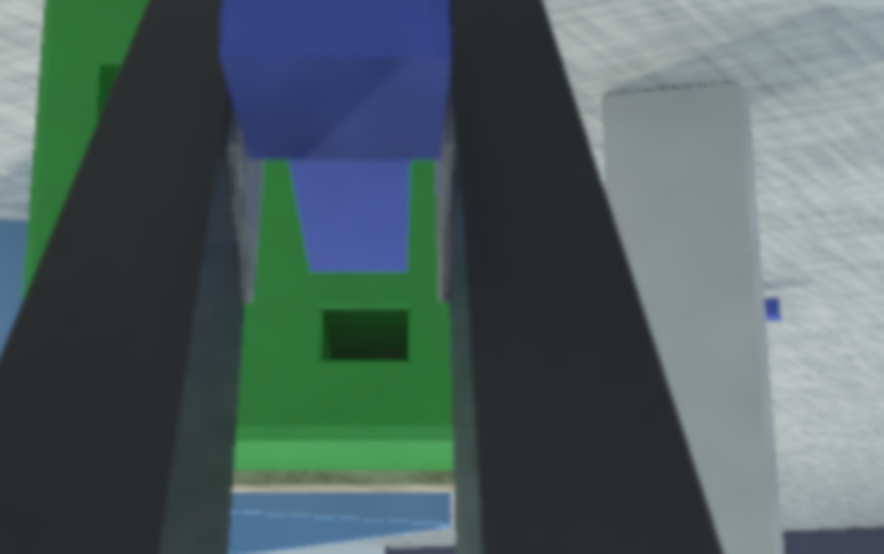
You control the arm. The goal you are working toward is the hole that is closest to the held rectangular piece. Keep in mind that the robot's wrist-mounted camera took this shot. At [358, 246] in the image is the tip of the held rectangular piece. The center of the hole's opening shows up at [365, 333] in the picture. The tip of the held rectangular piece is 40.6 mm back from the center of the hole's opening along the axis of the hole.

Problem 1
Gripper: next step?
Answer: It's lined up and straight, so slide it straight in.
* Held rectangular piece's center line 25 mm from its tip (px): [352, 165]
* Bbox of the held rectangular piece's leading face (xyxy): [310, 221, 406, 272]
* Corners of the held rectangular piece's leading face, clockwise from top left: [311, 221], [406, 221], [406, 272], [310, 272]
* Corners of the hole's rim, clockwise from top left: [322, 307], [408, 307], [408, 359], [321, 359]
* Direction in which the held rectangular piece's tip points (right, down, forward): [0.00, 0.34, 0.94]
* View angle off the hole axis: 11°
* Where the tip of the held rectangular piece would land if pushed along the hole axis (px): [365, 335]
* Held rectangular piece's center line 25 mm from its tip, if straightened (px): [352, 165]
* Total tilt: 0°
